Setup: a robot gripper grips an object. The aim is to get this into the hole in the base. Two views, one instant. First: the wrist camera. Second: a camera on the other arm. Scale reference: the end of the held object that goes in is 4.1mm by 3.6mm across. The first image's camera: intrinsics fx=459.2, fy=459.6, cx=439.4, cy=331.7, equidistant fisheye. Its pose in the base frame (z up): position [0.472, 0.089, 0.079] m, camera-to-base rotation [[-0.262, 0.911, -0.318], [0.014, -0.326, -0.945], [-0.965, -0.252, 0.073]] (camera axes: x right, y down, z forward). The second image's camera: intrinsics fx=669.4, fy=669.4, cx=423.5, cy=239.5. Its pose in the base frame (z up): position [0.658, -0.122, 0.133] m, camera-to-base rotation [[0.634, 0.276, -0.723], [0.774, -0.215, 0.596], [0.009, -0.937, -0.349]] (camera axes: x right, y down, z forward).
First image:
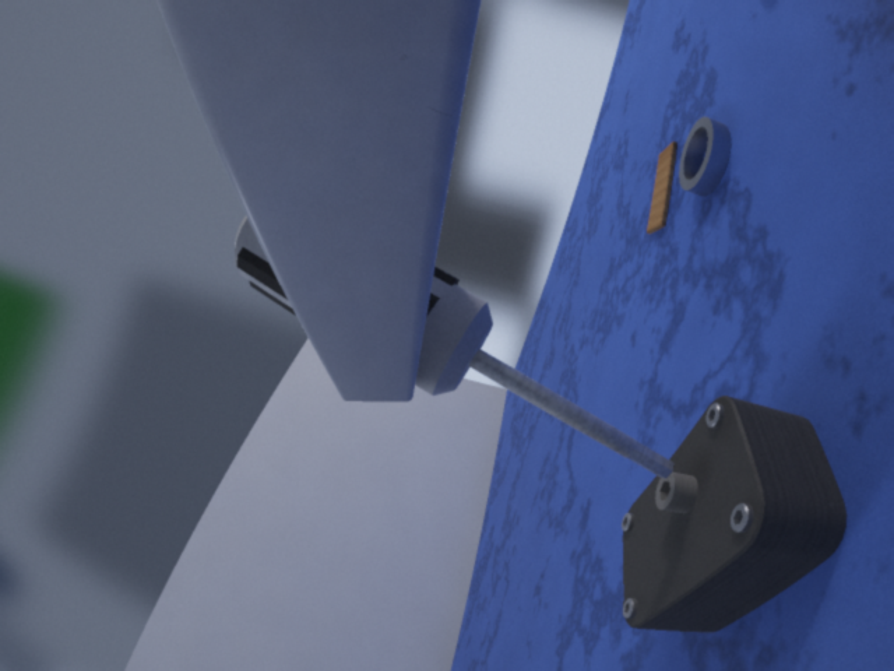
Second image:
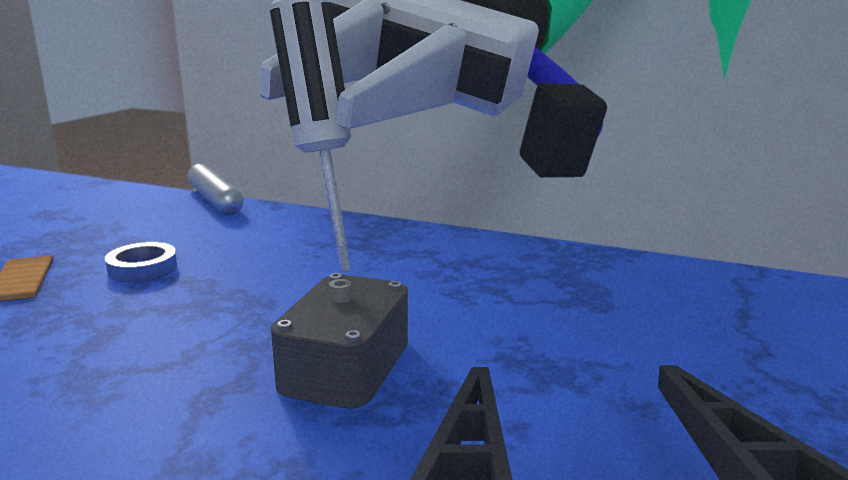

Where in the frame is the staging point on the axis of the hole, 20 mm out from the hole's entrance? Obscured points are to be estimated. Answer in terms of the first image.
(579, 473)
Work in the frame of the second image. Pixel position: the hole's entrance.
(340, 283)
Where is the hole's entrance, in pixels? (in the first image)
(664, 490)
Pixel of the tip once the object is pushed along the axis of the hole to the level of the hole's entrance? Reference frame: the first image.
(679, 473)
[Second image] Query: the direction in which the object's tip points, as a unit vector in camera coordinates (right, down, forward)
[0.16, 0.98, 0.13]
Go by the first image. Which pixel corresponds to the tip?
(668, 471)
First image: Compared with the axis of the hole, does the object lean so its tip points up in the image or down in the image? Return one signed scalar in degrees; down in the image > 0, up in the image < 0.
16
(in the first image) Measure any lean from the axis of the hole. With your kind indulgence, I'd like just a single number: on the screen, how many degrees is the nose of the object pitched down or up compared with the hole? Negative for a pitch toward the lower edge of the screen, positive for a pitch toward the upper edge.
-16°
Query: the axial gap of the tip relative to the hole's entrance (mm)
2 mm
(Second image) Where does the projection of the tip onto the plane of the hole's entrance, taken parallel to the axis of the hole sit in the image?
(346, 277)
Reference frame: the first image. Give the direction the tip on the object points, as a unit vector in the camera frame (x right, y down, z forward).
[0.85, 0.50, -0.14]
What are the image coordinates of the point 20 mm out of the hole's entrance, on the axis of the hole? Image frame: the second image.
(338, 232)
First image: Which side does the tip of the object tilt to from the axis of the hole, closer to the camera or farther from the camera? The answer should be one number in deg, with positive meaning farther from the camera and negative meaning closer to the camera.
-1
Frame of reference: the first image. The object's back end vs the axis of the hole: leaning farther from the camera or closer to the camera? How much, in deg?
farther, 1°
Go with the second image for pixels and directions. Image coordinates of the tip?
(345, 271)
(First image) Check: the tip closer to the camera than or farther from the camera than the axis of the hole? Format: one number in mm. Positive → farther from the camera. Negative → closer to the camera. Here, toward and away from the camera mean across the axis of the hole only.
-4
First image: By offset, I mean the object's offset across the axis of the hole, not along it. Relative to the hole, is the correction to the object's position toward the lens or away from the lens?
Away from the lens
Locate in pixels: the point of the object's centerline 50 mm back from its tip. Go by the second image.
(322, 139)
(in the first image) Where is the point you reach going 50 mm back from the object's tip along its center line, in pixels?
(456, 347)
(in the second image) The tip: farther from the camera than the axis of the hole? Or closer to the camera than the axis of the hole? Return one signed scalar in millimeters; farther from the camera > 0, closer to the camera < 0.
6
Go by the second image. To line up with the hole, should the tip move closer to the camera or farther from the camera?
closer
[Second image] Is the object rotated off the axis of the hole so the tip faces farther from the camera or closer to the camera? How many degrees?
closer, 14°
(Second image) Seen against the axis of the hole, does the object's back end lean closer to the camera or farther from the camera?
farther
